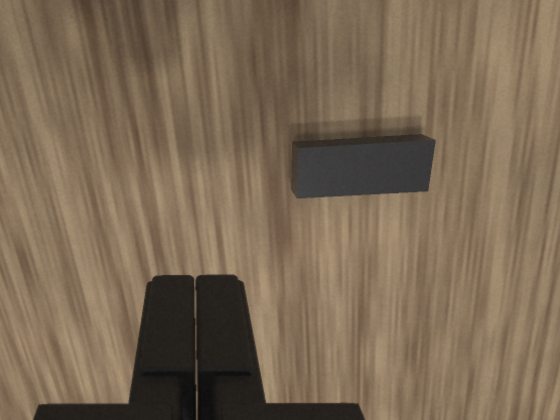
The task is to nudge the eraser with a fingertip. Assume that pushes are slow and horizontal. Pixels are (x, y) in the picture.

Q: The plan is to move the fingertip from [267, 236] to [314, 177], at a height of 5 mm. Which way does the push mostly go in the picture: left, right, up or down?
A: up

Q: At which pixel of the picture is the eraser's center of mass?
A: [359, 166]

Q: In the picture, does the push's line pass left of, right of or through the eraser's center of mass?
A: Left of it

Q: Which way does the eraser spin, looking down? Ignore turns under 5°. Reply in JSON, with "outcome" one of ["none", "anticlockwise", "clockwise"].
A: {"outcome": "clockwise"}
